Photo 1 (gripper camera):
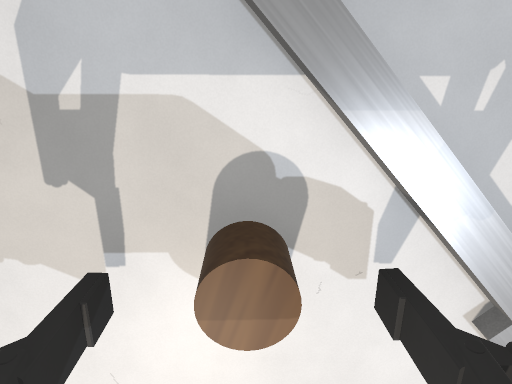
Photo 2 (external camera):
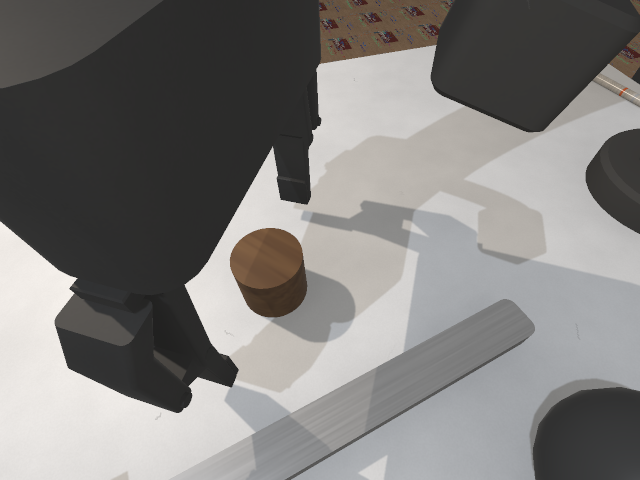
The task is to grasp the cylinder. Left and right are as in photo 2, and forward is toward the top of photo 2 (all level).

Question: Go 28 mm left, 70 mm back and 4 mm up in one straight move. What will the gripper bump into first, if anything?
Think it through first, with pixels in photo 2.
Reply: Path of the gripper's tip: (263, 271) to (177, 413)
Height above the table: 14 mm to 18 mm
After 35 mm, a finger hits the cylinder at (278, 229).
Answer: The cylinder
